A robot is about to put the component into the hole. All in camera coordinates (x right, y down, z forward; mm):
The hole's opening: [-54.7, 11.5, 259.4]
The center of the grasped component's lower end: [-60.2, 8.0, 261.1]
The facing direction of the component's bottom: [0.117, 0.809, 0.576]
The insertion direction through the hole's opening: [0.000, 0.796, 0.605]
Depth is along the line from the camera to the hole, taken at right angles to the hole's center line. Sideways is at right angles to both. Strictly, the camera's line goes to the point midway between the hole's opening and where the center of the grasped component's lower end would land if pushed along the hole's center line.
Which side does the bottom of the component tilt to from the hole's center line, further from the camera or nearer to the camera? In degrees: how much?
3.5 deg nearer
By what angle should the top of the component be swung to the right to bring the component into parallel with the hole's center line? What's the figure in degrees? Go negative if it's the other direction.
6.0
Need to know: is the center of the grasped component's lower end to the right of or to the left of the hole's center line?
Left
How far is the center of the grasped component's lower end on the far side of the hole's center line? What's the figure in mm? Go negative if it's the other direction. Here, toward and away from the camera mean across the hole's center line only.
4.8
